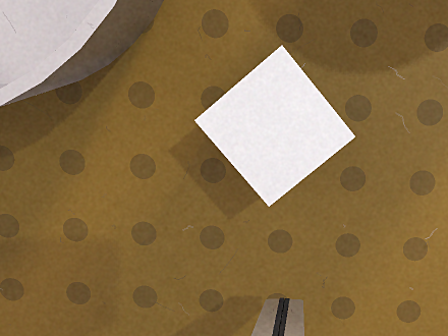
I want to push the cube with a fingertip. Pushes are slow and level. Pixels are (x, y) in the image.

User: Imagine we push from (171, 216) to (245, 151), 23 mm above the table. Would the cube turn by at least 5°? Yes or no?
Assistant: No
